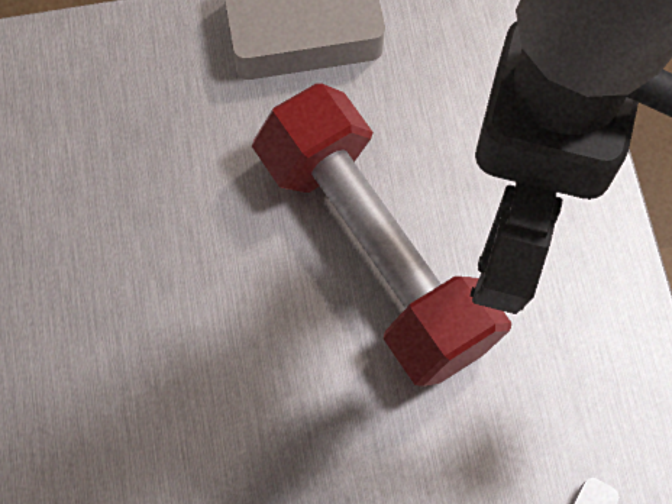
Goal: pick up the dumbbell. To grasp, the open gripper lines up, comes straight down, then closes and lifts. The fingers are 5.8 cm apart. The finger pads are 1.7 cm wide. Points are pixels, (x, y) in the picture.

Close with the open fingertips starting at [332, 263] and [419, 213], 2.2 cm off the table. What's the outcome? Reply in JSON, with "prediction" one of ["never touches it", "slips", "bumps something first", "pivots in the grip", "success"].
{"prediction": "success"}
